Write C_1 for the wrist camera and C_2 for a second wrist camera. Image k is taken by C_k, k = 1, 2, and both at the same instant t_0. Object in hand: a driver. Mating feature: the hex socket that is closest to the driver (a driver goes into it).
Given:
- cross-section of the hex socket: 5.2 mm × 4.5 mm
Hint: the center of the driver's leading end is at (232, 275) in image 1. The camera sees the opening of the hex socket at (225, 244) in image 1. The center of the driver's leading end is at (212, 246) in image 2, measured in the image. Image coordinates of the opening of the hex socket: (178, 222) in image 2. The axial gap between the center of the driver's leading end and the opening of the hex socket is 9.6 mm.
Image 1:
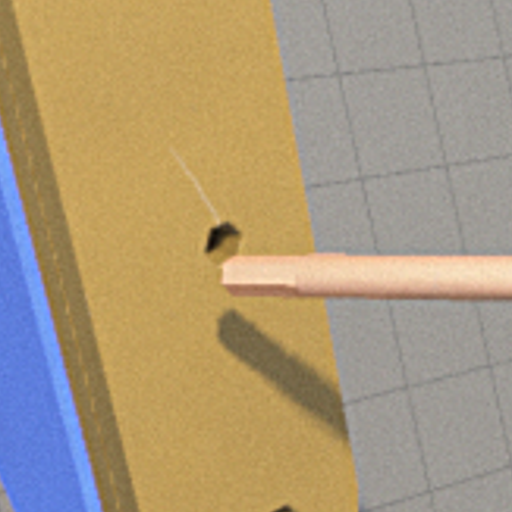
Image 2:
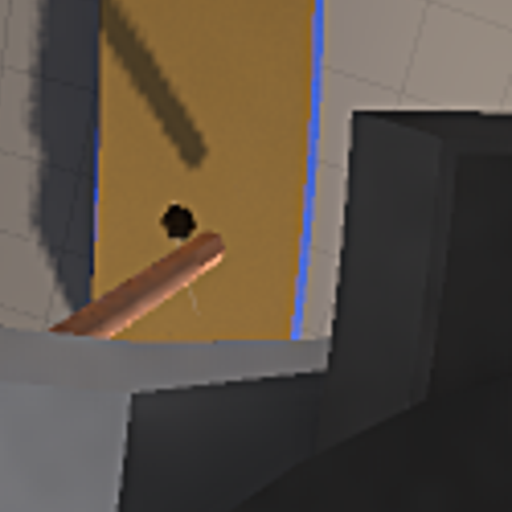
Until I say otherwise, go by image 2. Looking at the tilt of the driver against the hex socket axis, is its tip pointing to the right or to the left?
right

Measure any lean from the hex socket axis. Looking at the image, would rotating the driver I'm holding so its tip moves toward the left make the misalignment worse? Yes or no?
No

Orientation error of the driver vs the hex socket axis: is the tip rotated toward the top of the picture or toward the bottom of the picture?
up

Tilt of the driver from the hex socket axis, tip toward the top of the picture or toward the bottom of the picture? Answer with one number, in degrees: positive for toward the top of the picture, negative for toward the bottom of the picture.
8
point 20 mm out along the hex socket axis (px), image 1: (332, 281)
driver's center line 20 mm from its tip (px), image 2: (152, 286)
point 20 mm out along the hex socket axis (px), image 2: (166, 255)
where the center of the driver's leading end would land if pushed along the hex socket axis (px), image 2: (216, 230)
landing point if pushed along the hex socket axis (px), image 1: (183, 258)

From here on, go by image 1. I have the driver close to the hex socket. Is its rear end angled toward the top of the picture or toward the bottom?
Top

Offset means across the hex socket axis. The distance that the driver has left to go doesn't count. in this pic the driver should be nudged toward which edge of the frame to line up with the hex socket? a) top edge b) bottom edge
a
